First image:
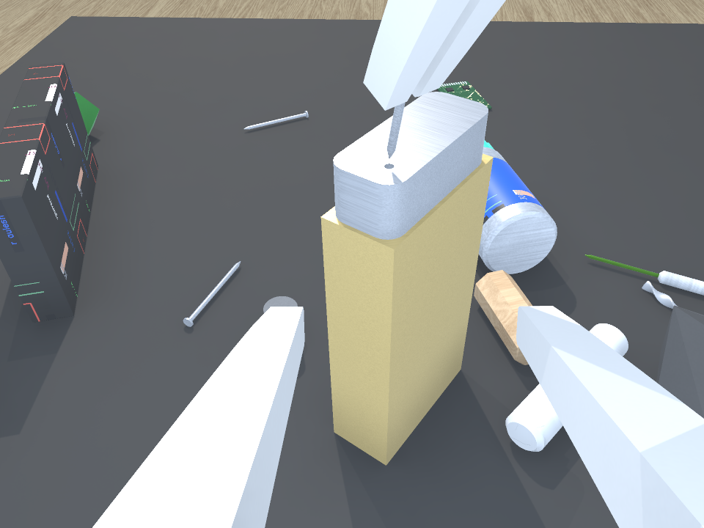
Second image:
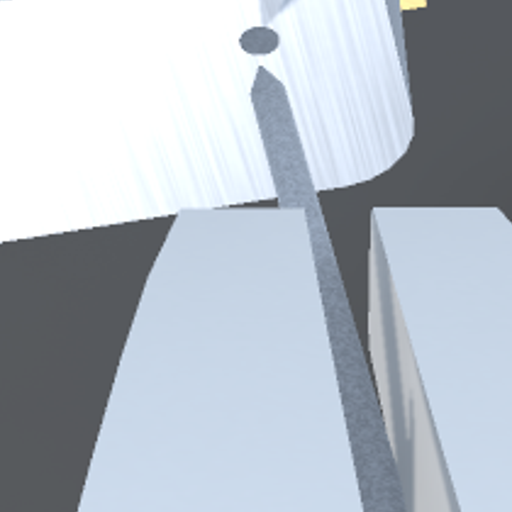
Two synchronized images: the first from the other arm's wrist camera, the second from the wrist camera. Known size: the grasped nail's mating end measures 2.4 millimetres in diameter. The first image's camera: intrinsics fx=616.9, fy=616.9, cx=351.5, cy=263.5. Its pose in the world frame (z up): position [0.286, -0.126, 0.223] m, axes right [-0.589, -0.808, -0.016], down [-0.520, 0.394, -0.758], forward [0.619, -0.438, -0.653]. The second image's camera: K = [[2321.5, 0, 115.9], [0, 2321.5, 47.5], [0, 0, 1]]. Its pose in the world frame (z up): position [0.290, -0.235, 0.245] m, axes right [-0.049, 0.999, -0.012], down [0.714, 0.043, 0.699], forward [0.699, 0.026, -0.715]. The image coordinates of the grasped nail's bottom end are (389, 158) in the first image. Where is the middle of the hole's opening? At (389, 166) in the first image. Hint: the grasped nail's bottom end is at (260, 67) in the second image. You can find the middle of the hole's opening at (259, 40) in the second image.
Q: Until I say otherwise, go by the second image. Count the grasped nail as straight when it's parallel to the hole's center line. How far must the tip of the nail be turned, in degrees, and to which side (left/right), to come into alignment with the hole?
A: 6.4 degrees, right
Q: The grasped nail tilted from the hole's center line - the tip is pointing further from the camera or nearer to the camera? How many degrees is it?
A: Further, 15.6°
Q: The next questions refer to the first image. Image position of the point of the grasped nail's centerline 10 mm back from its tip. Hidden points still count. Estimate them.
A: (394, 131)
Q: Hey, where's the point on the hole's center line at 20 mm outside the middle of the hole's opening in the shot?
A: (391, 99)
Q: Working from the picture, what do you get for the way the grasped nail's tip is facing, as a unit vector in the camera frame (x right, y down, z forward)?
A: [-0.09, 0.55, 0.83]
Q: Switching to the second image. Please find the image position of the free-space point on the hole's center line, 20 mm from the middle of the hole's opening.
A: (269, 264)
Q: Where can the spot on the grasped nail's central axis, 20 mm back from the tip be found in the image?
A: (305, 227)
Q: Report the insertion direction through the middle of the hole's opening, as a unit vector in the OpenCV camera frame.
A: [0.01, -0.70, 0.72]
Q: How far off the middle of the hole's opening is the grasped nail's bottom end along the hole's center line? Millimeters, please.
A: 3 mm
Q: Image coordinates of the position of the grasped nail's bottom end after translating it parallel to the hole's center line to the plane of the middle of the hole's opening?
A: (259, 40)
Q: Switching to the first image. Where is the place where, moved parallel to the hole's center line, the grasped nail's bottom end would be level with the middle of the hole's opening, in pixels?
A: (389, 166)
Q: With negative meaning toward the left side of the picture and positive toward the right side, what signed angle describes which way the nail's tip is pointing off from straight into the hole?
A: -6.7°
